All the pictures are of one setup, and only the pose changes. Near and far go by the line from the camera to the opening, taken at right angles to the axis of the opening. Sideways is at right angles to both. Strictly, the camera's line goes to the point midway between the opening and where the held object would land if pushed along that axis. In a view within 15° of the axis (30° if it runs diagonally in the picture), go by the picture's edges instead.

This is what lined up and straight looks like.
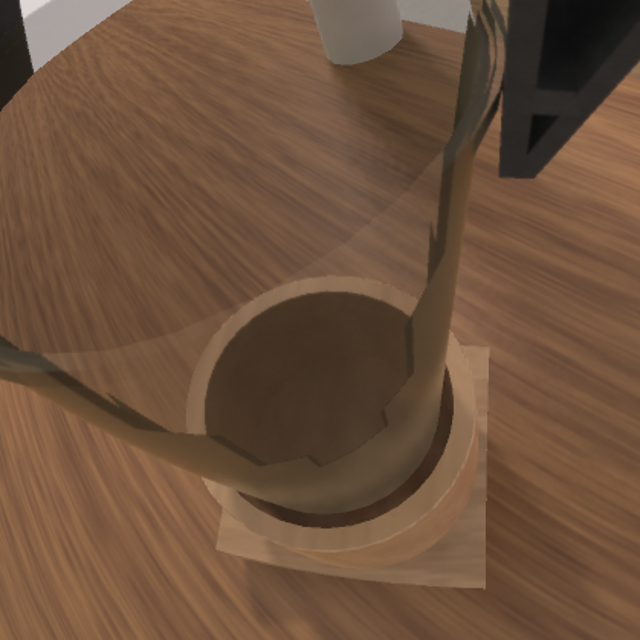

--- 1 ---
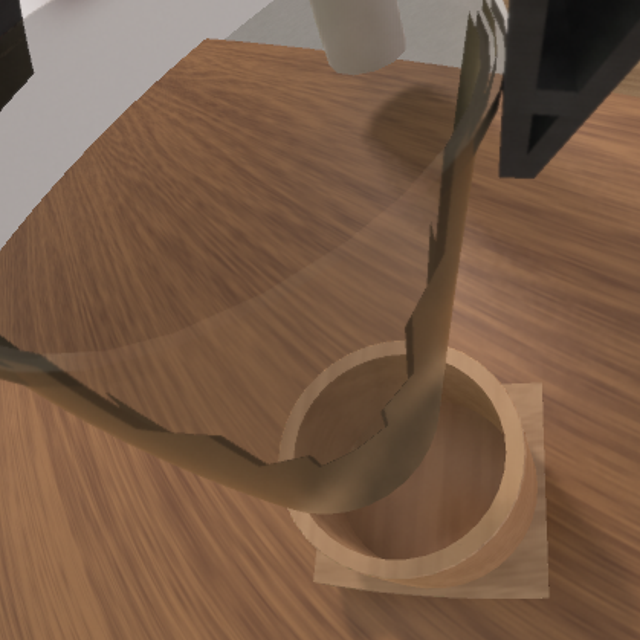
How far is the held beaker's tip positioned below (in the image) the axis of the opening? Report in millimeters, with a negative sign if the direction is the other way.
-2
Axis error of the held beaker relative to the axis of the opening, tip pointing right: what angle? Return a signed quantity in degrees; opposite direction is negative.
-9.4
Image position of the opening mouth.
(394, 451)
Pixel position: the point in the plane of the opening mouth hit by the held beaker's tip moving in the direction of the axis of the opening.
(367, 442)

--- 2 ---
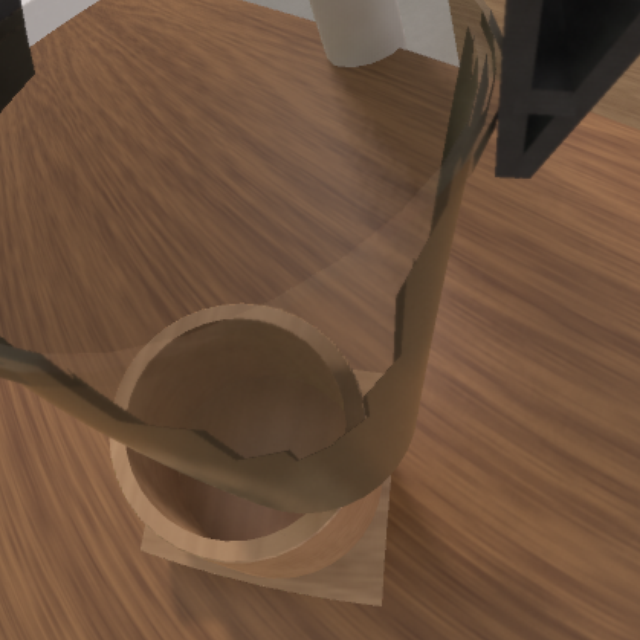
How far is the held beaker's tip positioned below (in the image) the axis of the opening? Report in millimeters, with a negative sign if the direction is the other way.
-6
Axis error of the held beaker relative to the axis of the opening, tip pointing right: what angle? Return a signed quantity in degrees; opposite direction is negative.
+0.2
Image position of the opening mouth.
(228, 421)
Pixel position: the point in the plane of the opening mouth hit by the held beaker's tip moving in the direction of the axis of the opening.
(310, 413)

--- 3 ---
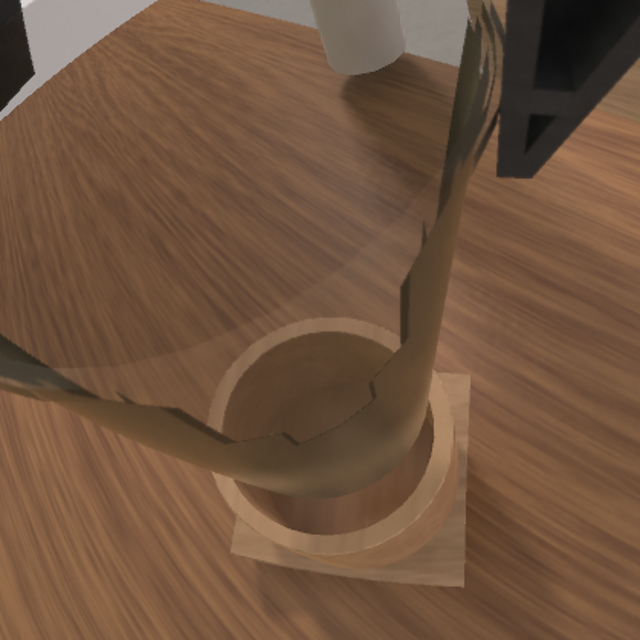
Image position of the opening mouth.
(323, 426)
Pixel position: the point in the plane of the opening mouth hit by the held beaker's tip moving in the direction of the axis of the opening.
(337, 422)

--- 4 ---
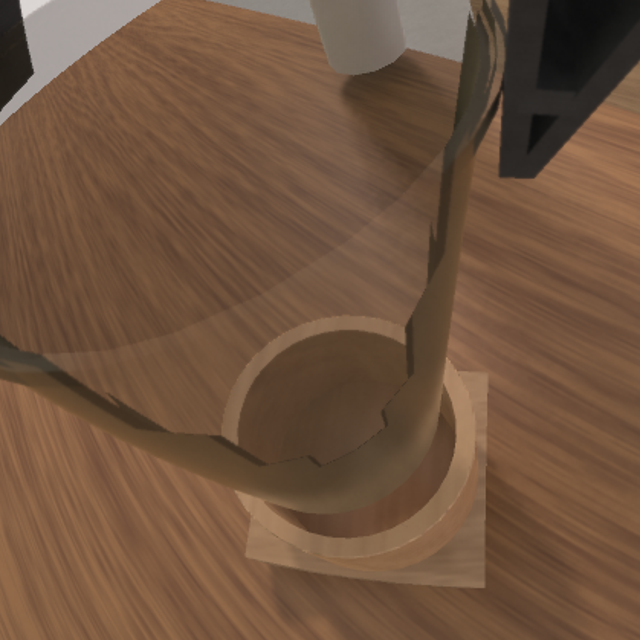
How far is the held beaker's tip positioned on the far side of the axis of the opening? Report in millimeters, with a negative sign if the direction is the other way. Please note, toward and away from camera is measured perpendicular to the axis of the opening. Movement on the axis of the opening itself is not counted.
-1
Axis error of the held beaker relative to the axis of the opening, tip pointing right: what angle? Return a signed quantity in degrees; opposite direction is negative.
-0.3
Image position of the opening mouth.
(342, 427)
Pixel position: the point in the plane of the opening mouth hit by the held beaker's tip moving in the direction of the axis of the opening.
(343, 431)

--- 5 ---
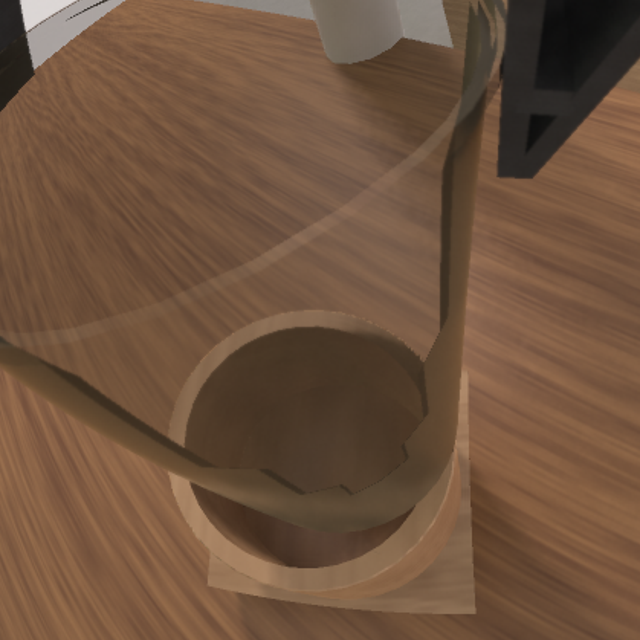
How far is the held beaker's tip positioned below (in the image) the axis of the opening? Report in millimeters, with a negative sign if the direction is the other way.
-6
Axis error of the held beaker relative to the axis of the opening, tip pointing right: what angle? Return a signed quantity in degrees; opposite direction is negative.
+2.9
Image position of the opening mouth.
(301, 438)
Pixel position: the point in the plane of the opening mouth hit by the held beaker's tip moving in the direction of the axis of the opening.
(341, 421)

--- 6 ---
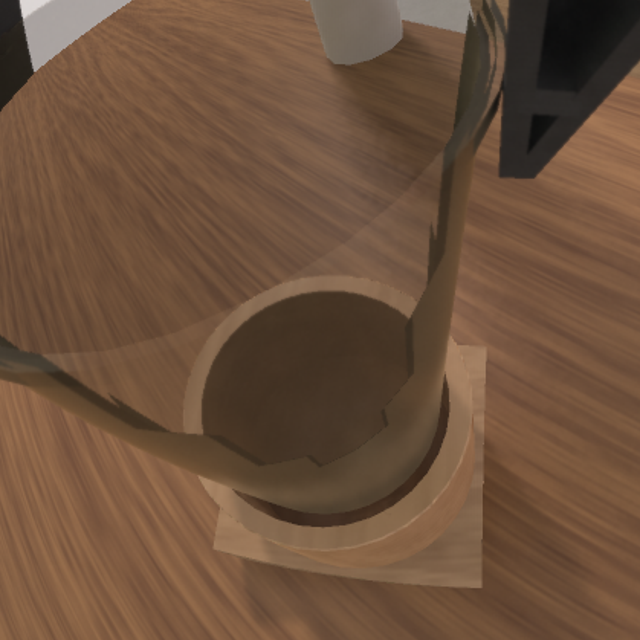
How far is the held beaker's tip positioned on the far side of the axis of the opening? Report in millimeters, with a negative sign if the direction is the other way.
-1
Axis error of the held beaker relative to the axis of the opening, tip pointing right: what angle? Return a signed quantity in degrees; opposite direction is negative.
0.0
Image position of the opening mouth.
(319, 398)
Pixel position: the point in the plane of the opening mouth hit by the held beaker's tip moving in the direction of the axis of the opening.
(323, 399)

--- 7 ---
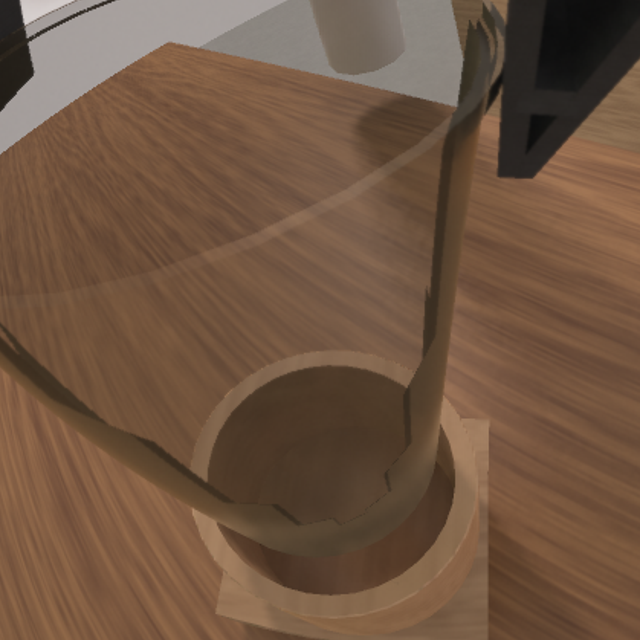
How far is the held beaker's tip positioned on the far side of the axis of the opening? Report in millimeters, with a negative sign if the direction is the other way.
+3
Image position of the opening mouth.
(326, 470)
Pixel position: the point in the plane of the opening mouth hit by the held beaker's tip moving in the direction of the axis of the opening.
(325, 459)
